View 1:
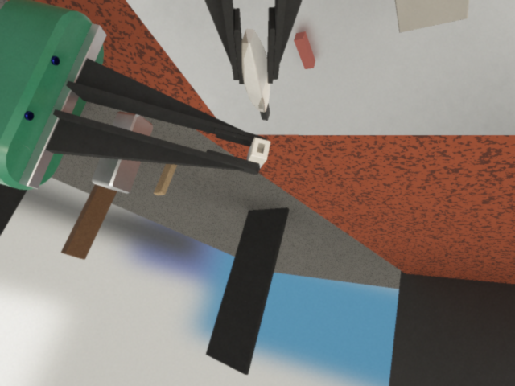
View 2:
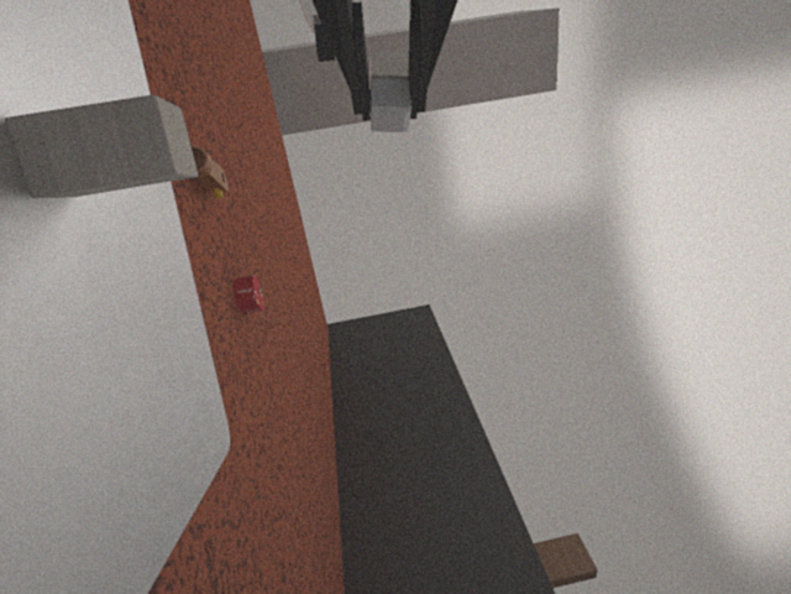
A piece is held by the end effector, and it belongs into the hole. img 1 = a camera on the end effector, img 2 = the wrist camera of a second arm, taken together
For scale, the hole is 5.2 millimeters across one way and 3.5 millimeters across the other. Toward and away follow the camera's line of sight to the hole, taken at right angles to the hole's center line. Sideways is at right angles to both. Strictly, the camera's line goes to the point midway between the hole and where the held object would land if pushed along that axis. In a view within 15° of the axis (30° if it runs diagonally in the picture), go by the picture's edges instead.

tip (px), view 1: (266, 116)
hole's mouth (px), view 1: (260, 148)
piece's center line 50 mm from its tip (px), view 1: (249, 42)
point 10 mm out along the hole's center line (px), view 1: (264, 141)
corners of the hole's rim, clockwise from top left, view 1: (258, 142), (265, 144), (263, 153), (256, 152)
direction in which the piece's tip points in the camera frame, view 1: [0.15, 0.33, 0.93]
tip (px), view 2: (326, 57)
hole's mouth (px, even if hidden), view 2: (387, 64)
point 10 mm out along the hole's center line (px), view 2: (385, 42)
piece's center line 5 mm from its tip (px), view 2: (324, 41)
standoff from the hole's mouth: 1 mm
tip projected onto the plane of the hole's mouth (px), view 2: (326, 59)
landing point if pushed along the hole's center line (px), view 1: (265, 117)
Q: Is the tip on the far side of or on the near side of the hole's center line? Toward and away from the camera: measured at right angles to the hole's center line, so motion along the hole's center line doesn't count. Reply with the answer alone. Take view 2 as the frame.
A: near side
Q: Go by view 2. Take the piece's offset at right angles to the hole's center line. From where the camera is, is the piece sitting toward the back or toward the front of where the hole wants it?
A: front
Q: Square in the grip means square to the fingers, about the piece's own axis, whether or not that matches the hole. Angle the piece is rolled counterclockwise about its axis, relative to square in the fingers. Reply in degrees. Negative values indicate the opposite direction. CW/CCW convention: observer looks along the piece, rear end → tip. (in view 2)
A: -17
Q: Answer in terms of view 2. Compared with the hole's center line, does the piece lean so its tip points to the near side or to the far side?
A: far side
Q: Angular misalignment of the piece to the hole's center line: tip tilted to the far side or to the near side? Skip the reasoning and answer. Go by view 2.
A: far side
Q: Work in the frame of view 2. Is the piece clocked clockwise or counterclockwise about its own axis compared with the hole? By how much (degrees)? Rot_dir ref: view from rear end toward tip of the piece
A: clockwise, 4°
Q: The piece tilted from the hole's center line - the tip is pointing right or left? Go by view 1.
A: right
